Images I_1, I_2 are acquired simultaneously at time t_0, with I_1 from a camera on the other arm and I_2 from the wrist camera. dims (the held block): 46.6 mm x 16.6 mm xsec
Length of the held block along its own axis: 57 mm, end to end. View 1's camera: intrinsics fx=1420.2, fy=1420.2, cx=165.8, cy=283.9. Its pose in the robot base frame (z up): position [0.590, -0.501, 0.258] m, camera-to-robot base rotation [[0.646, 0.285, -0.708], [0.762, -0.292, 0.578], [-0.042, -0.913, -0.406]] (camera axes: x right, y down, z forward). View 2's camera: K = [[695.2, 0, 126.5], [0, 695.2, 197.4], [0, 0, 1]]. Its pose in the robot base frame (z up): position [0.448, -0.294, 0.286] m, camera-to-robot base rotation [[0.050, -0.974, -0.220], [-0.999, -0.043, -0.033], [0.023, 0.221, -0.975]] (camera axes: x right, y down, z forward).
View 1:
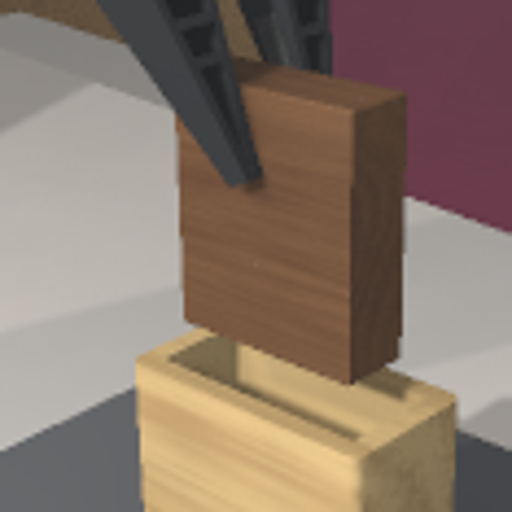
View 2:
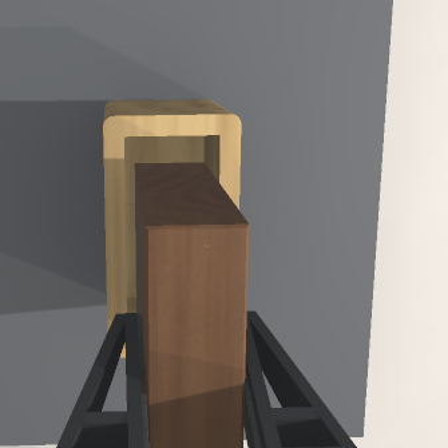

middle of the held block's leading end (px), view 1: (288, 340)
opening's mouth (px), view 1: (290, 377)
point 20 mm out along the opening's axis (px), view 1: (289, 292)
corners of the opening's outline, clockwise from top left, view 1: (163, 358), (237, 323), (427, 397), (353, 441)
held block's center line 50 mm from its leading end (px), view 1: (286, 113)
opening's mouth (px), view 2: (172, 240)
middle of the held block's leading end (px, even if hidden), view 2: (169, 256)
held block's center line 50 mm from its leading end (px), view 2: (191, 344)
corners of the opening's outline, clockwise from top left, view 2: (124, 136), (220, 135), (217, 337), (127, 339)
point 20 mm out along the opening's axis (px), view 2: (179, 265)
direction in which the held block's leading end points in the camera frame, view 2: [-0.02, -0.23, 0.97]
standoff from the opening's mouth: 8 mm
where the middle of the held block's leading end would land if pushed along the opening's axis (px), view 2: (167, 247)
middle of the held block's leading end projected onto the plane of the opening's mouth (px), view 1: (288, 372)
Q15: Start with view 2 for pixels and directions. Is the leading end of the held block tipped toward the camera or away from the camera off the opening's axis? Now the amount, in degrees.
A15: toward, 0.2°
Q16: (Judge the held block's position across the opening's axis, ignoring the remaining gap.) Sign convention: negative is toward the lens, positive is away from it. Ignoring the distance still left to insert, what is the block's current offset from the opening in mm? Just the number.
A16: 1
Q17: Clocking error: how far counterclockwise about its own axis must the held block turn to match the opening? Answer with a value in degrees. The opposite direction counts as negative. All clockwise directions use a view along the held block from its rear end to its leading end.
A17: 0.0
